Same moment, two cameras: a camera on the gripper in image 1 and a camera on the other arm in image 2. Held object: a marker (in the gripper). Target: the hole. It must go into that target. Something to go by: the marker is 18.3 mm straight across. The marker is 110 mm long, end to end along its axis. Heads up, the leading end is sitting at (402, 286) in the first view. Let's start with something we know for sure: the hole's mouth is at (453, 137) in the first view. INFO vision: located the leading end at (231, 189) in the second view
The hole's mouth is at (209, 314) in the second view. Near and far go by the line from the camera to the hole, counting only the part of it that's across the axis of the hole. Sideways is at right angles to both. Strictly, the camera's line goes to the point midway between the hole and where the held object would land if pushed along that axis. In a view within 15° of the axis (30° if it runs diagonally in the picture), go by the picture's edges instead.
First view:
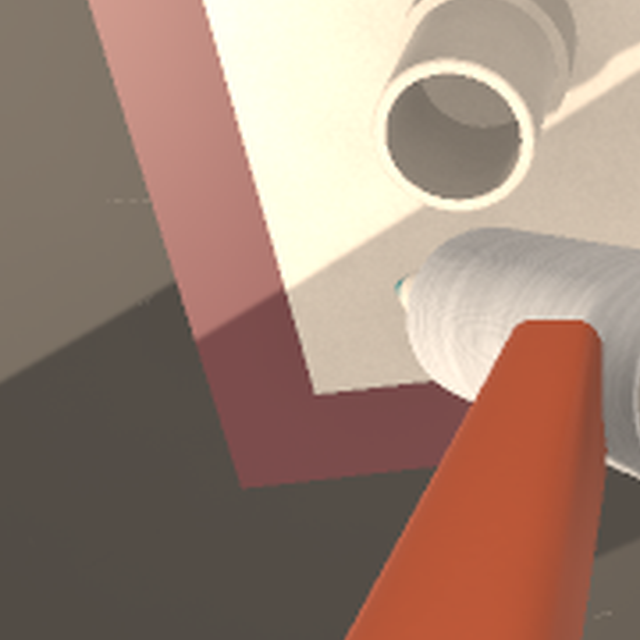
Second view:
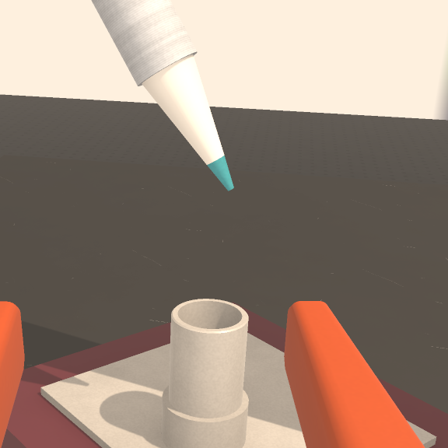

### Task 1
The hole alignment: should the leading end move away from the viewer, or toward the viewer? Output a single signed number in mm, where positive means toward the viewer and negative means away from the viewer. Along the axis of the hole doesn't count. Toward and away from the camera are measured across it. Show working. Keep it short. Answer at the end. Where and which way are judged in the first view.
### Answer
The first view: leading end at (402, 286), hole at (453, 137)
The second view: leading end at (231, 189), hole at (209, 314)
Let g be the gap along the axis, d the offset away from the first view's camera, and s the offset to the right in the first view
s ≈ 0.9 mm
In the first view it looks 19.2 mm out along the axis: 0.4 g + 0.91 d = 19.2
In the second view it looks 34.8 mm out along the axis: 0.9 g + 0.08 d + 0.43 s = 34.8
Solving: g = 37.8 mm, d = 4.5 mm
=> 4.5

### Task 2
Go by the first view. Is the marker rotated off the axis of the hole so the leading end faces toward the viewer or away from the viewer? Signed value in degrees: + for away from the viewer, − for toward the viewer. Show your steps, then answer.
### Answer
Leading end at (402, 286)
50 mm back along its center line: (534, 326)
If it were straight, that would be at (314, 515)
The difference has a component of 208.0 px toward the viewer
At about 8.7 px/mm, that's 208.0 / 8.7 = 23.9 mm
Its rear end leans asin(23.9 / 50) = 29° that way, so its leading end points away from the viewer
=> 29

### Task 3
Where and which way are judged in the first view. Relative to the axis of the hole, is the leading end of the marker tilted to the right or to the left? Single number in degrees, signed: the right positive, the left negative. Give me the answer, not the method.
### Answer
-15
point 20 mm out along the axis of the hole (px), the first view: (430, 195)
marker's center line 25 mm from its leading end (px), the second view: (187, 107)
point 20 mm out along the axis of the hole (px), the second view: (213, 251)
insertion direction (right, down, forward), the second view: [-0.03, 0.91, 0.42]
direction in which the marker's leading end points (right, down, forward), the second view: [0.48, 0.86, 0.17]
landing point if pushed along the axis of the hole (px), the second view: (223, 312)
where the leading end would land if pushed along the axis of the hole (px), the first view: (449, 165)

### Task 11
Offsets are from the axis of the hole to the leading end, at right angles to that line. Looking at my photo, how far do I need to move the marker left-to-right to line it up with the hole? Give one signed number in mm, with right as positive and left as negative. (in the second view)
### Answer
-4.0 mm
